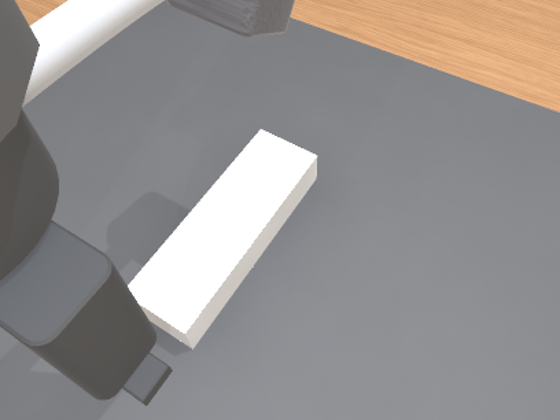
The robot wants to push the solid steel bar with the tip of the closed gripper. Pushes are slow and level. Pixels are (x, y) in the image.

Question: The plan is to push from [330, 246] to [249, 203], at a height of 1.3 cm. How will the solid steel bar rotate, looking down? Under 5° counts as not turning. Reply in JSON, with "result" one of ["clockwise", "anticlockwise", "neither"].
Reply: {"result": "anticlockwise"}
